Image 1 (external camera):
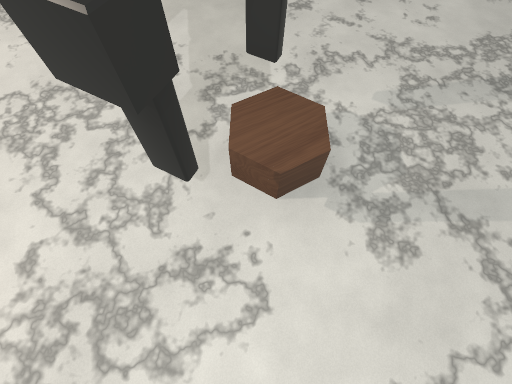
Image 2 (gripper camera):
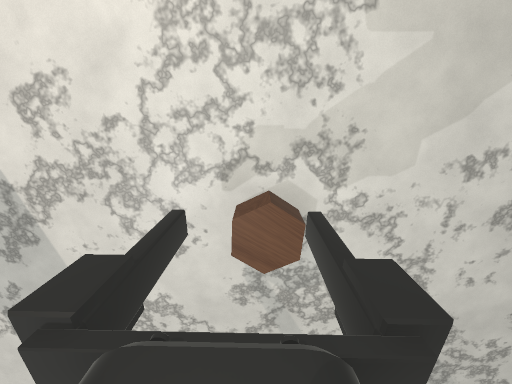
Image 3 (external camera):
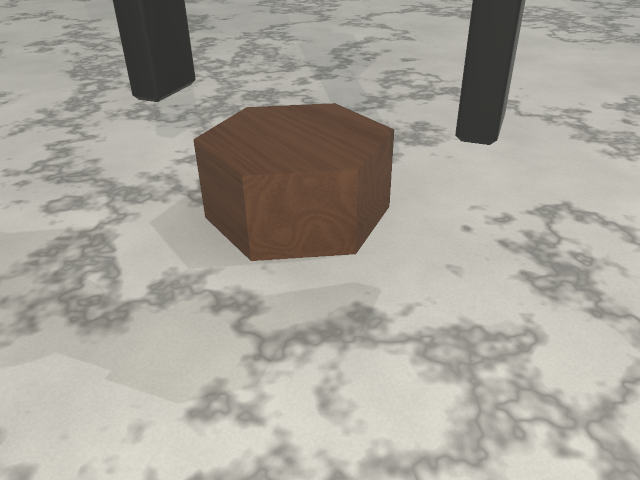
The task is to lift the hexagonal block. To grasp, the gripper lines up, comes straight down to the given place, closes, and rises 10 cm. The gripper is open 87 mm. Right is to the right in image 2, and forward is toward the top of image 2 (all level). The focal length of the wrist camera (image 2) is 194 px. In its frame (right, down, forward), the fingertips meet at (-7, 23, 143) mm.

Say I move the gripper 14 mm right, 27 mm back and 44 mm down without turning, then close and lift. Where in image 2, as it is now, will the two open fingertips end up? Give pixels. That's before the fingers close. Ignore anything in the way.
(220, 226) and (308, 227)

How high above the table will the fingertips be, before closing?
9 mm

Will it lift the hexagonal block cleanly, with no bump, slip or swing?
Yes.

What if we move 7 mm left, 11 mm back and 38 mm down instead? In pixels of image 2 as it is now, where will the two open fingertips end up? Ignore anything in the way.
(194, 213) and (287, 215)
